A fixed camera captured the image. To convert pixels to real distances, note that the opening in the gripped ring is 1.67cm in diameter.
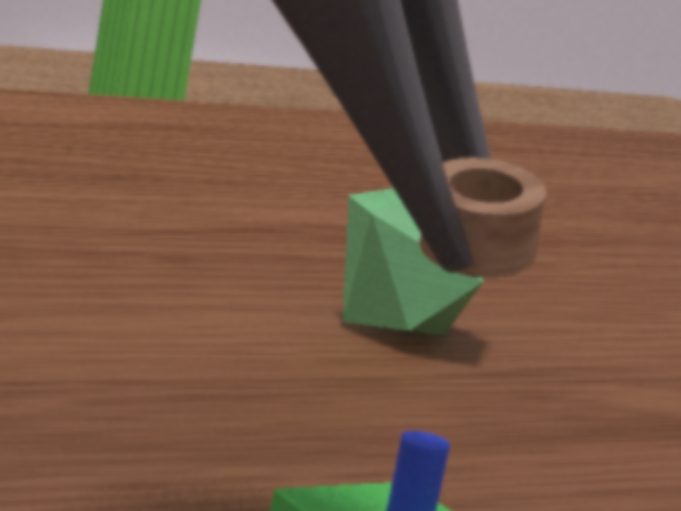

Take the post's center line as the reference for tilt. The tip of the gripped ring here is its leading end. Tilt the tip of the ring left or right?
Left
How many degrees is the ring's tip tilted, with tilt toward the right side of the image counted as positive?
3°
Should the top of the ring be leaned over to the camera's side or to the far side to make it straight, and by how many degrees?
To the far side, 17 degrees.
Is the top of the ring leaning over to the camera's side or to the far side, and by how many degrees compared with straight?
To the camera's side, 17 degrees.
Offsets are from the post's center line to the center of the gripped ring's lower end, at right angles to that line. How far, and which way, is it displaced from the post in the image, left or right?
3 mm right
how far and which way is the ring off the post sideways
3 mm right
